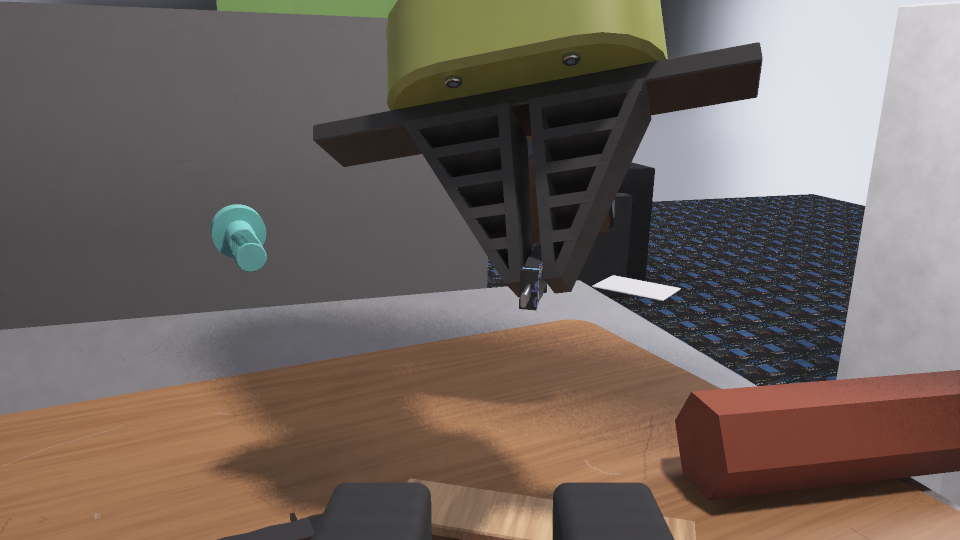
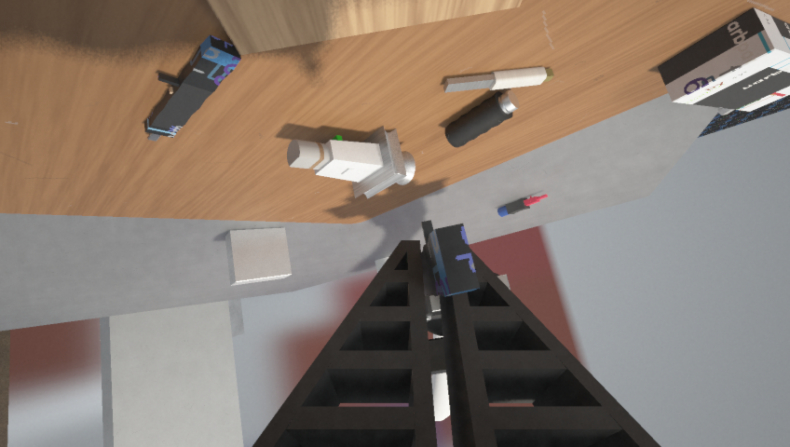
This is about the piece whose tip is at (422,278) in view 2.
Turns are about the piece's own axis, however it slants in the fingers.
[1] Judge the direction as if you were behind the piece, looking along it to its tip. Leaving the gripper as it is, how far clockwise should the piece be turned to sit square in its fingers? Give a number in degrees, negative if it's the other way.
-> 12
